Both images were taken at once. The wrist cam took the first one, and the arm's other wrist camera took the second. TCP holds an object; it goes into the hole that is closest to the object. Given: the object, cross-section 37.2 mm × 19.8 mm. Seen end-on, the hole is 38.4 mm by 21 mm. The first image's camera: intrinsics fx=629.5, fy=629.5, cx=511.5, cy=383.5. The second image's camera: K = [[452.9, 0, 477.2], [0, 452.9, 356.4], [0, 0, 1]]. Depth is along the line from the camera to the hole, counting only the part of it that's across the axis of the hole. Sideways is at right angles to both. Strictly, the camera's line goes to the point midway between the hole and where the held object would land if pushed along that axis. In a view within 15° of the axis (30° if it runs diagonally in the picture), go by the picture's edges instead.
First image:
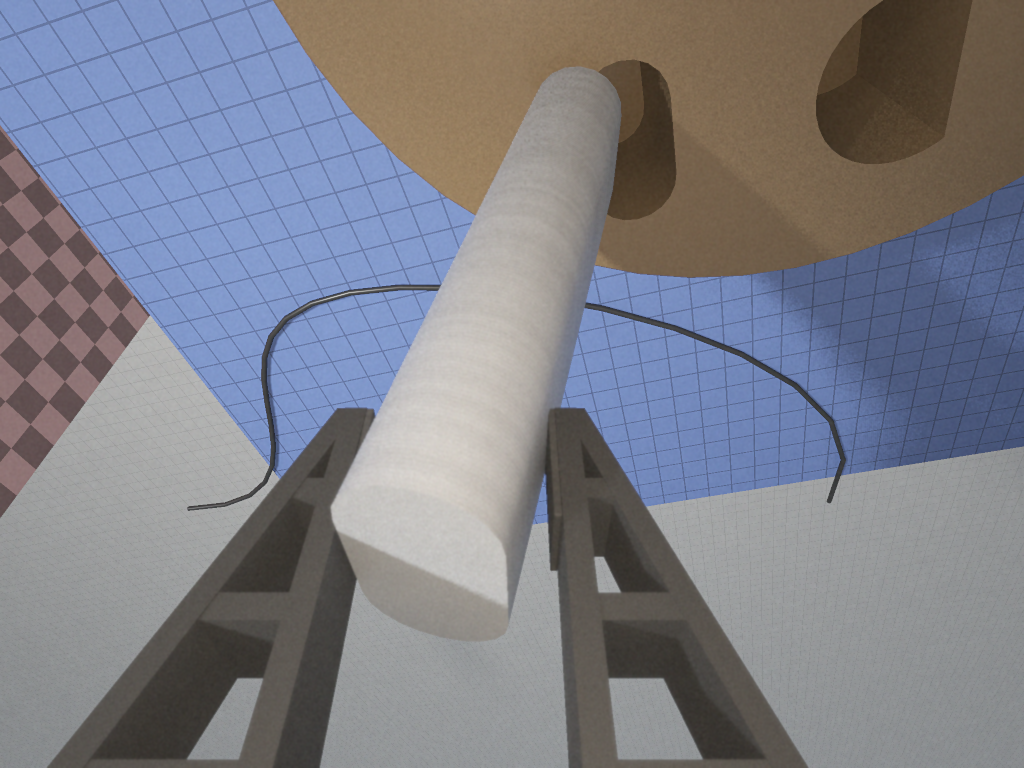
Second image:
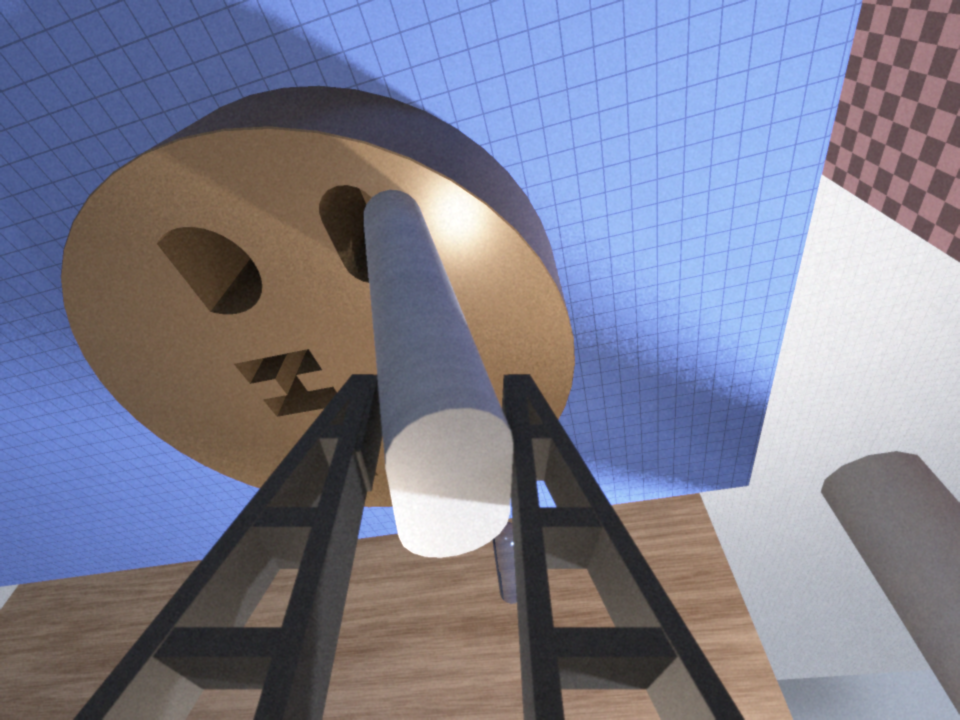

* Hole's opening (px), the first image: (628, 146)
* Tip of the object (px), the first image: (574, 150)
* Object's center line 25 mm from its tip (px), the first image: (554, 206)
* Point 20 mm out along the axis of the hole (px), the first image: (641, 182)
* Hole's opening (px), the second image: (360, 238)
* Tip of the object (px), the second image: (396, 243)
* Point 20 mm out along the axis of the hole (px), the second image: (348, 266)
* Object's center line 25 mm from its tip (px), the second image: (403, 274)
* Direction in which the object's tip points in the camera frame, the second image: [-0.23, -0.57, 0.79]
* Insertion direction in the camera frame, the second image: [0.00, -0.66, 0.75]
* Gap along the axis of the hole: 3.4 mm
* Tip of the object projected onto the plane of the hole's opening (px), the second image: (397, 239)
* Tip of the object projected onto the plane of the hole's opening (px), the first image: (573, 144)
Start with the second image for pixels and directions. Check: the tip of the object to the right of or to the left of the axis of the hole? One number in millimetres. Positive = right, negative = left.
+12.2
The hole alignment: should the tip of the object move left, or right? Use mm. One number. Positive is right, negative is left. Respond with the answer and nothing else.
-12.2
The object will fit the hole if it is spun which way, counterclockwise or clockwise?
counterclockwise
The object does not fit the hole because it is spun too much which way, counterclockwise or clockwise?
clockwise
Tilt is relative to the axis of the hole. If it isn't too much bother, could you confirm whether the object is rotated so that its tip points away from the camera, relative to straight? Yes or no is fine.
Yes
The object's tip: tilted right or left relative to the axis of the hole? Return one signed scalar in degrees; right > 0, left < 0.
-10
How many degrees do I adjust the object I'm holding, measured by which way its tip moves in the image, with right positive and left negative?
10°
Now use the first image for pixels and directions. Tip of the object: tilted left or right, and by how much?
Right by 14°
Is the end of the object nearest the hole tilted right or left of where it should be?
right
